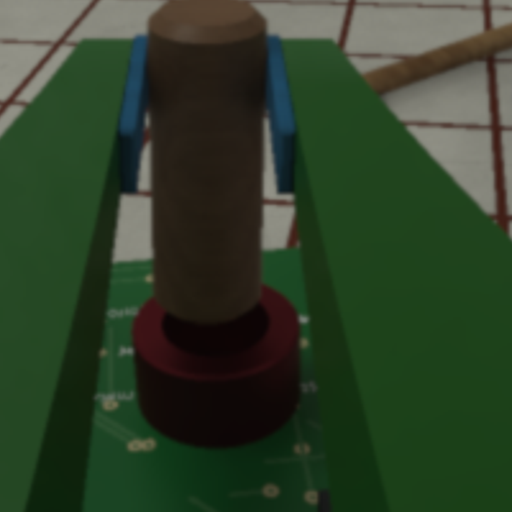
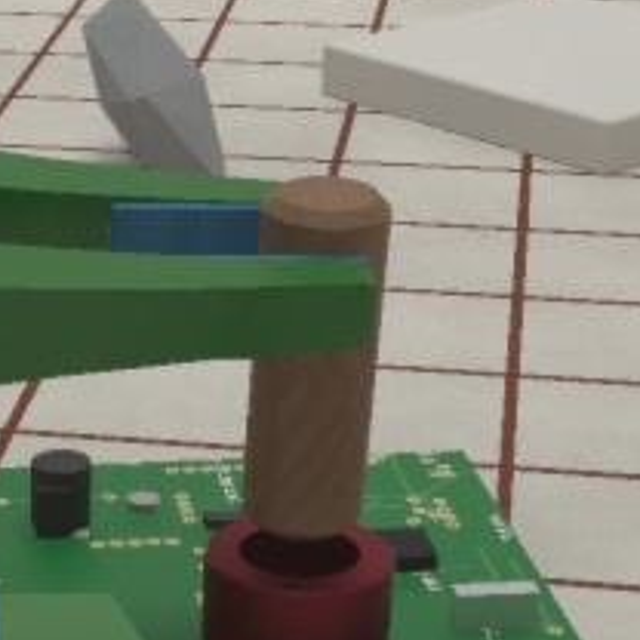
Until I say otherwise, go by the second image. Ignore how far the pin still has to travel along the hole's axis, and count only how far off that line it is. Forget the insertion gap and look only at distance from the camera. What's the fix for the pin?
Move it toward the camera.

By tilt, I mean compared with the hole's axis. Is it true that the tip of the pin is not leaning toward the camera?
Yes
